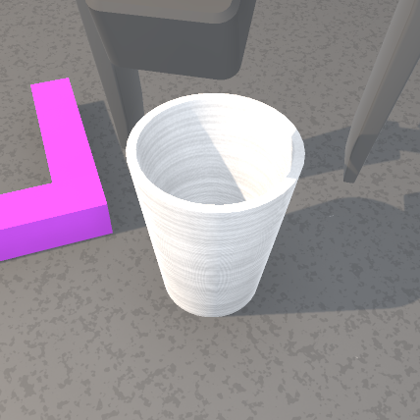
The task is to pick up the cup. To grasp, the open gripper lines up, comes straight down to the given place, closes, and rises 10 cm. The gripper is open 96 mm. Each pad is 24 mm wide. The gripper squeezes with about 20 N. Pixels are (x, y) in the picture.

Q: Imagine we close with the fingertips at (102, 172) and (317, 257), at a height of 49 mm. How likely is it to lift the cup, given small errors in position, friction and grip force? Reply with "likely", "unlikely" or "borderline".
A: likely
